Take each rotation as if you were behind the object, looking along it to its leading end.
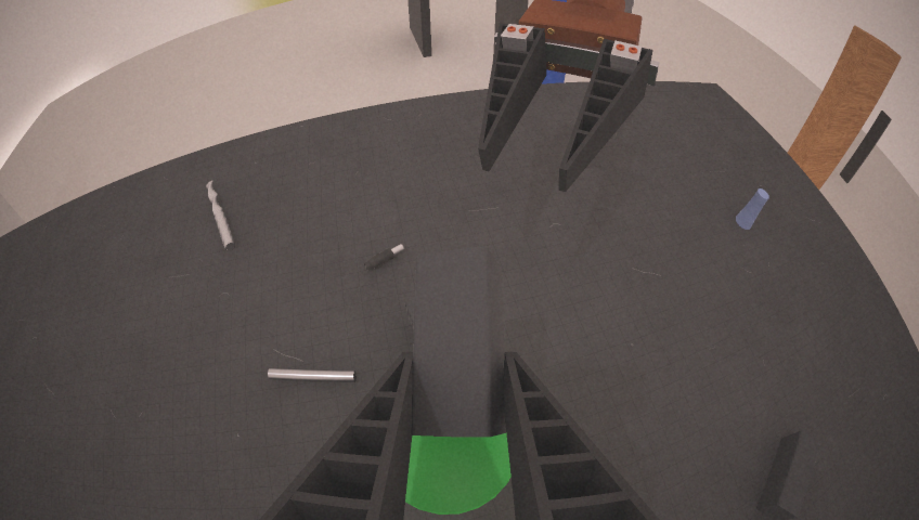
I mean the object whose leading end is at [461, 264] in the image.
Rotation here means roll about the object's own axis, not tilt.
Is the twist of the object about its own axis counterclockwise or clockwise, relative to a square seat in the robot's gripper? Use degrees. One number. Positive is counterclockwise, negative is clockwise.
18
